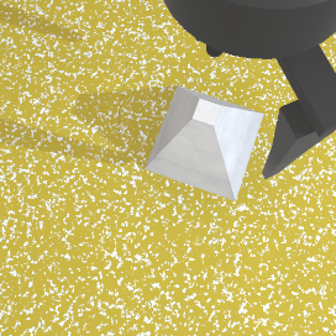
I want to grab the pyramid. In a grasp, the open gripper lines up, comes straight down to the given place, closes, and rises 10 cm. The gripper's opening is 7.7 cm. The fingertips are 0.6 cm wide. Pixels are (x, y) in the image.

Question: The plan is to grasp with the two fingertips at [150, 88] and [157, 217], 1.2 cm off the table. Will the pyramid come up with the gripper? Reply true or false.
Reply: false
